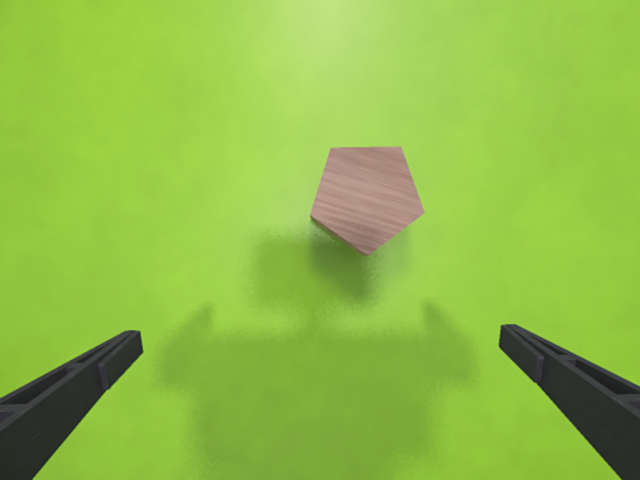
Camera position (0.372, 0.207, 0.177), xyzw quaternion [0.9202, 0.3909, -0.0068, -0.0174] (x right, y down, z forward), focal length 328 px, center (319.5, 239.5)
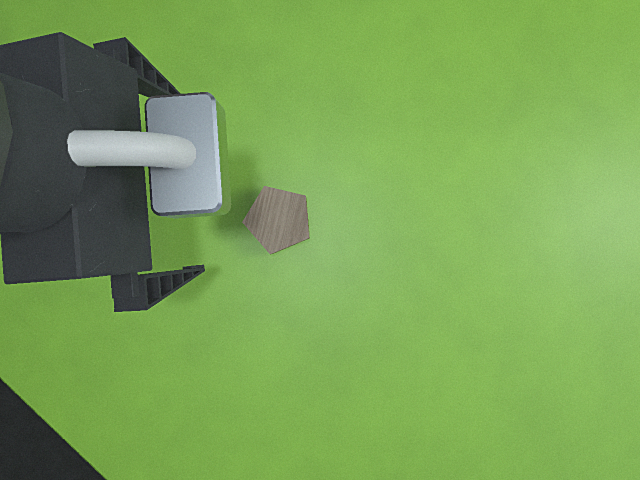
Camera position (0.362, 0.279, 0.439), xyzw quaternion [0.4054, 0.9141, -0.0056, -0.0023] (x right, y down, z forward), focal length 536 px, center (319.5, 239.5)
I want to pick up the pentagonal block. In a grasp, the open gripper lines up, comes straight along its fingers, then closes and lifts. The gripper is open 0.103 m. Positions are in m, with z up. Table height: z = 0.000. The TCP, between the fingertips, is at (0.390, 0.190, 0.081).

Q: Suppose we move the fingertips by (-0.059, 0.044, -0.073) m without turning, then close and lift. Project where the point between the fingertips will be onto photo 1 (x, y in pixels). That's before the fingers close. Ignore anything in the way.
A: (302, 159)

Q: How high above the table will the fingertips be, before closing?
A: 0.008 m

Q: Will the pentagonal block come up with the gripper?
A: No

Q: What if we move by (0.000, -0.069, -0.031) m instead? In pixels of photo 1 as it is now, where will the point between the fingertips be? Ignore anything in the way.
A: (189, 444)

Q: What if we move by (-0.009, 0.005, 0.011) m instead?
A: (309, 309)
